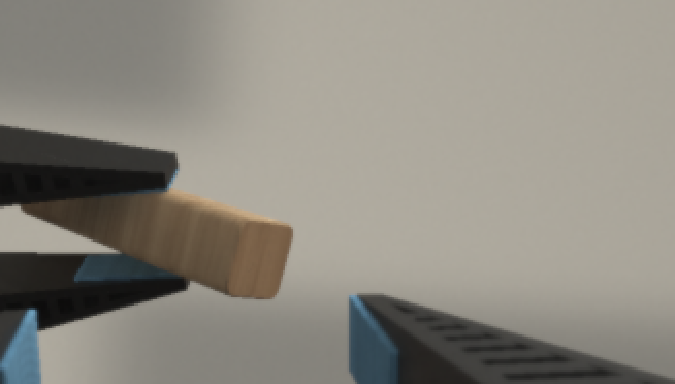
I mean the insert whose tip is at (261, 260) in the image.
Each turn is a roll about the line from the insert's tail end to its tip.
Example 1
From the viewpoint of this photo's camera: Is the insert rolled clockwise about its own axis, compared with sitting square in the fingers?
Yes
